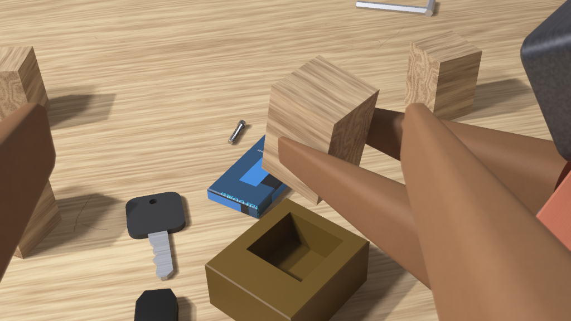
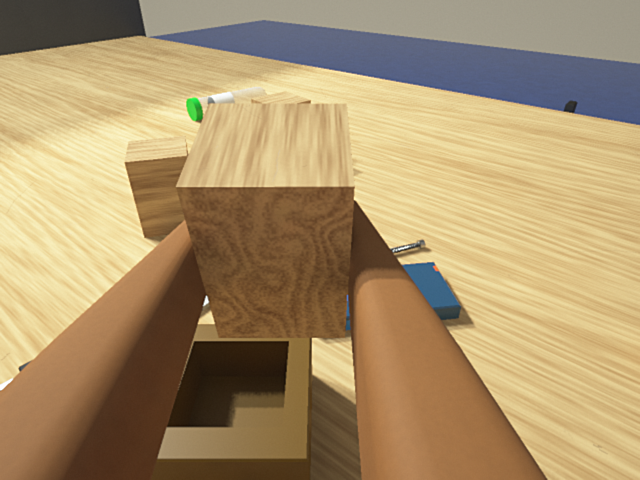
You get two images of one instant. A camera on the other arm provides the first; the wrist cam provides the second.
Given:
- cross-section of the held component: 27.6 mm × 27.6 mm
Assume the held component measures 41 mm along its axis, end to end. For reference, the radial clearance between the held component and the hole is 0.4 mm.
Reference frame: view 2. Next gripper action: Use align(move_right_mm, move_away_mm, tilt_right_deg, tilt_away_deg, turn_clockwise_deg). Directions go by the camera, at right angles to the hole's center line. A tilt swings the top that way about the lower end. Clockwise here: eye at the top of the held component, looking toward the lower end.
align(-15.4, -0.8, 2, 10, 0)
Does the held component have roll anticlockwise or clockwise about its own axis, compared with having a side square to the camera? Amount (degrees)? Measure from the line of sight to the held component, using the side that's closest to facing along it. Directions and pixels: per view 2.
clockwise, 7 degrees
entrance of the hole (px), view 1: [295, 244]
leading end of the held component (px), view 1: [310, 168]
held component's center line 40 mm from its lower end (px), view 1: [325, 89]
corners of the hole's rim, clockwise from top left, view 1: [246, 249], [290, 211], [343, 240], [300, 282]
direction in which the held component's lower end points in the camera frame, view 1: [-0.11, 0.70, 0.70]
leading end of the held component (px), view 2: [285, 289]
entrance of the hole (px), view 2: [233, 379]
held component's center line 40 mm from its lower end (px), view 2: [272, 144]
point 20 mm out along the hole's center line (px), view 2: [224, 326]
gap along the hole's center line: 28.6 mm
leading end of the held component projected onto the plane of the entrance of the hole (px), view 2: [289, 368]
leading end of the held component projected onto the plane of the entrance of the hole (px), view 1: [310, 221]
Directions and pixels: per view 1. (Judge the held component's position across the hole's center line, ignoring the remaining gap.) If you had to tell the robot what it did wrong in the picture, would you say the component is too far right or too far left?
I'd say it's too far right.
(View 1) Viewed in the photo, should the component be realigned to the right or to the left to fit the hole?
Left
